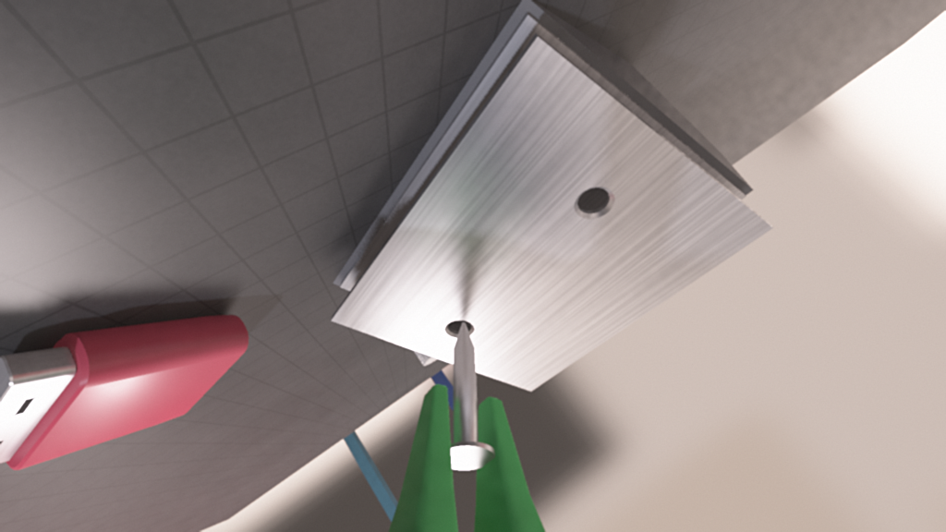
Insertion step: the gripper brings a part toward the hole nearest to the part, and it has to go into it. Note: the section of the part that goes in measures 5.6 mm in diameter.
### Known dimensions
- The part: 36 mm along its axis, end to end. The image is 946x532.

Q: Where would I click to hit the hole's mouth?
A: [459, 329]

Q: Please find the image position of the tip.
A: [463, 323]

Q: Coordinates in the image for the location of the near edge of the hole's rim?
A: [459, 321]

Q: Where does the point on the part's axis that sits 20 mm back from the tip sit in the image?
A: [464, 389]

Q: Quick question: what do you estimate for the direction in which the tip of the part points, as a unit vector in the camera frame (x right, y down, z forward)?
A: [-0.03, -0.70, 0.72]

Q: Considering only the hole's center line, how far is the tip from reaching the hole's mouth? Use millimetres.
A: 0 mm

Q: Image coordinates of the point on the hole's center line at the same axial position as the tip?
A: [459, 329]

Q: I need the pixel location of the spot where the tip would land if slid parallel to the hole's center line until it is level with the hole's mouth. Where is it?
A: [463, 322]

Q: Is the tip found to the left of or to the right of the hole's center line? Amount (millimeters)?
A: Right, 1 mm

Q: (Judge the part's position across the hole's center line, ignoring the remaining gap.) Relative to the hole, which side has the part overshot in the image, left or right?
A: Right

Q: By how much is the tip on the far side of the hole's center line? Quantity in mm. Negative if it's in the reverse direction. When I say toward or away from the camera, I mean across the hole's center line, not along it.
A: -3

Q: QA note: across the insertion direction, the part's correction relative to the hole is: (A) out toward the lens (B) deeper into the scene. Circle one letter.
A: B
